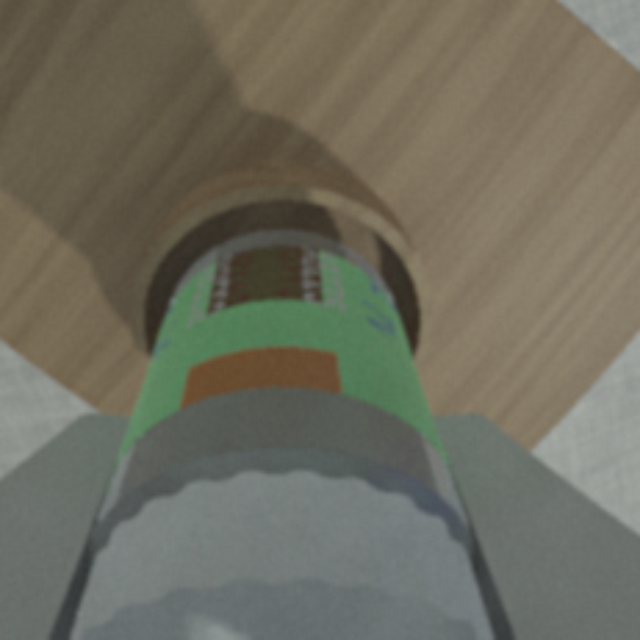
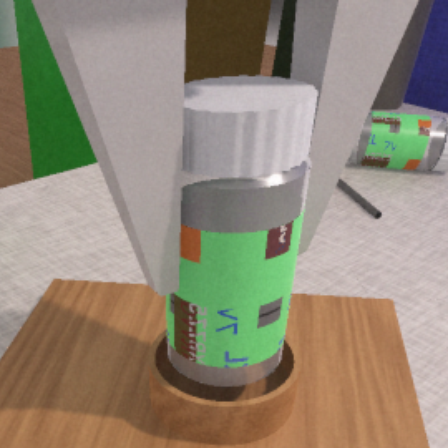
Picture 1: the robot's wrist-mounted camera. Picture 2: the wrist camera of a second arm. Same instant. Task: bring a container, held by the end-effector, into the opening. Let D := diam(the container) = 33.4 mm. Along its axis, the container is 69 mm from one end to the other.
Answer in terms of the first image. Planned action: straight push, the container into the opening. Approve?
Yes. It's lined up and straight, so push it straight in.
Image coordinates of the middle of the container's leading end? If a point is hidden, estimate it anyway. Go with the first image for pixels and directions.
(282, 330)
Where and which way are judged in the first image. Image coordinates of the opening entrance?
(282, 329)
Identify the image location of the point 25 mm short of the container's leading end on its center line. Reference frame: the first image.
(282, 419)
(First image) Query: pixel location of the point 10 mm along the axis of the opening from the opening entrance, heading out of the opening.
(282, 361)
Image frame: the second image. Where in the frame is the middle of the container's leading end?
(223, 355)
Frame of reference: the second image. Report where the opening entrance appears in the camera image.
(223, 355)
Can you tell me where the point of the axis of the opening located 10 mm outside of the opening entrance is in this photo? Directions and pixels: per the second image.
(225, 327)
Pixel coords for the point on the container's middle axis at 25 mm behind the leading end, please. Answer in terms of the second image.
(228, 280)
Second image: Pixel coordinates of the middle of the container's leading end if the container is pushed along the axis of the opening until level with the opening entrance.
(223, 355)
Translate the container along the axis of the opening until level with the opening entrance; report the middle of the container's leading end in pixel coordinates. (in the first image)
(282, 329)
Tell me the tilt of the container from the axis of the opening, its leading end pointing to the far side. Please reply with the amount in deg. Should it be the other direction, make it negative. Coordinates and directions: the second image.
0
